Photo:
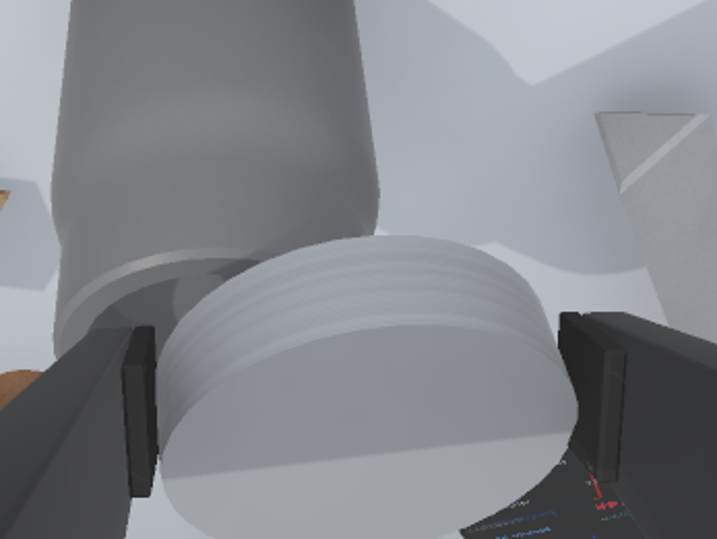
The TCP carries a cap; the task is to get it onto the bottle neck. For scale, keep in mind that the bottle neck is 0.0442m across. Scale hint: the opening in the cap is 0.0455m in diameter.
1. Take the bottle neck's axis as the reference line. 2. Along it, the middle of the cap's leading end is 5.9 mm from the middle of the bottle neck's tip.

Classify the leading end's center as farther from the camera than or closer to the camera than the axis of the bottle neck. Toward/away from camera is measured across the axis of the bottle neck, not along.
Closer
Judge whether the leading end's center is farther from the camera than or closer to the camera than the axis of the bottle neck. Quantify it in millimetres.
Closer, 4 mm
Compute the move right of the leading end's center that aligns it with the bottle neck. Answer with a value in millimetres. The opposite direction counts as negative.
-17
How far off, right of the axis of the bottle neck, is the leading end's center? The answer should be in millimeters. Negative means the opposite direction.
17
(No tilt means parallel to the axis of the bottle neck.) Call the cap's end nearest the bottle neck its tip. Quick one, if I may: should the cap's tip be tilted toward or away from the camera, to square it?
Toward
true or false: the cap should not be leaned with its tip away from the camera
true
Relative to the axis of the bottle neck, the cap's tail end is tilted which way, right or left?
Right
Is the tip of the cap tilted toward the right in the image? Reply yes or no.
no
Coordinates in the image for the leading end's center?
(350, 371)
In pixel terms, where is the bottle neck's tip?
(218, 357)
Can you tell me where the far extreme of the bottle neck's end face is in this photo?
(229, 434)
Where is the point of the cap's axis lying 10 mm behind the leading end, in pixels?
(364, 436)
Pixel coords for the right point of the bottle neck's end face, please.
(375, 348)
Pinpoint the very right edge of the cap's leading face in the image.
(542, 348)
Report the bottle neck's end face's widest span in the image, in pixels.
315 px
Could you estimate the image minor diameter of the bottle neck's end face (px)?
177 px
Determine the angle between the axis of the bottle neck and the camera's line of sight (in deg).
56°
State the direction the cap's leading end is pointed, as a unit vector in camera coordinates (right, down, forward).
[-0.10, -0.77, 0.63]
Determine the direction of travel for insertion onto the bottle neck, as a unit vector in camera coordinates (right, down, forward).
[-0.02, -0.82, 0.57]
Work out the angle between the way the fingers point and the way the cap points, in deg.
36°
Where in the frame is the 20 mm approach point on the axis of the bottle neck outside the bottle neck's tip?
(219, 491)
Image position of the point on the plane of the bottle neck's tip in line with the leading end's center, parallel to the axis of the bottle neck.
(346, 334)
